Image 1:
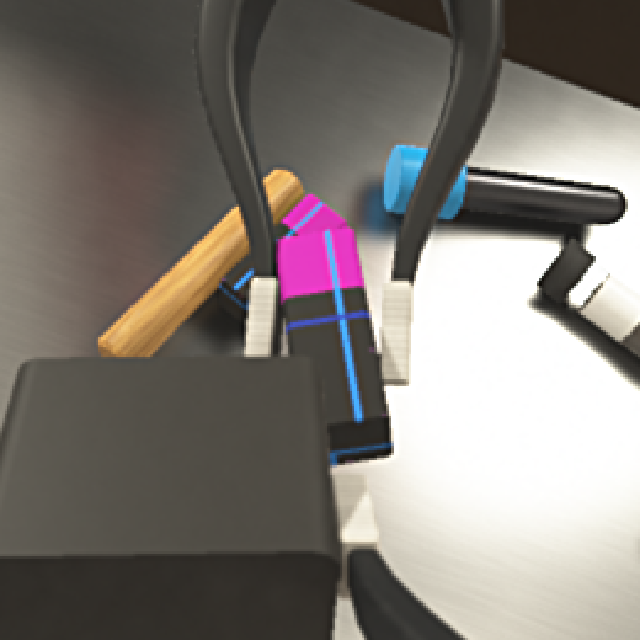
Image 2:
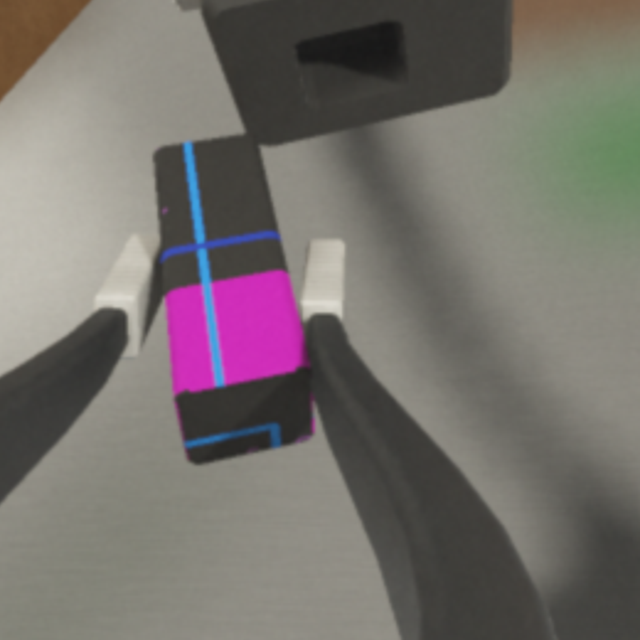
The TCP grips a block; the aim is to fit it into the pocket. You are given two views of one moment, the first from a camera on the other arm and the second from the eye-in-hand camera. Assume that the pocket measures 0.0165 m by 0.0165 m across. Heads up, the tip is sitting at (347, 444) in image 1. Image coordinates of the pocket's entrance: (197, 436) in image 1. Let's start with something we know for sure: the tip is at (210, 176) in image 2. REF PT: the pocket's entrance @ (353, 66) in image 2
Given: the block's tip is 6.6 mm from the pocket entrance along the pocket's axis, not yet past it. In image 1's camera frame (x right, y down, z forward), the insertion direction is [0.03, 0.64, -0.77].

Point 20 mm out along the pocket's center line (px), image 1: (202, 349)
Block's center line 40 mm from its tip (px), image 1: (319, 266)
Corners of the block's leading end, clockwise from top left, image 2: (150, 146), (257, 130), (264, 204), (165, 221)
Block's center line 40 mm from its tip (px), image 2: (245, 401)
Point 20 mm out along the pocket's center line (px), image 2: (381, 175)
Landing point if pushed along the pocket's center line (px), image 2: (206, 142)
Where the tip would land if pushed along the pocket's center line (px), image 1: (351, 475)
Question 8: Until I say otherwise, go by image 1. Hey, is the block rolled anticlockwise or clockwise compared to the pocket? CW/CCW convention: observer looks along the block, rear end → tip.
Clockwise
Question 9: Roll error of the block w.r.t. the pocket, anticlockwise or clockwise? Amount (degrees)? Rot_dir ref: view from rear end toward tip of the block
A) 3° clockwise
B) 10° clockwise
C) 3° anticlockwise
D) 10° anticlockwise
B
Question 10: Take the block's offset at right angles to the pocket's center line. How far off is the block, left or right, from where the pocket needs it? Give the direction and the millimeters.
25 mm right
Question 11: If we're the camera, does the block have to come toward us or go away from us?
toward us
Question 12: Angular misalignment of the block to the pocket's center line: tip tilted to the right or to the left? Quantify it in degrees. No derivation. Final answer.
Right, 4°
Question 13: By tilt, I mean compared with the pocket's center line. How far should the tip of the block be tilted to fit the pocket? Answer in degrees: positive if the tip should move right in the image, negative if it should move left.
-4°
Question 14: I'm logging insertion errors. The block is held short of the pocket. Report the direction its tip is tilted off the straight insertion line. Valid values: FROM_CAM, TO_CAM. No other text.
FROM_CAM
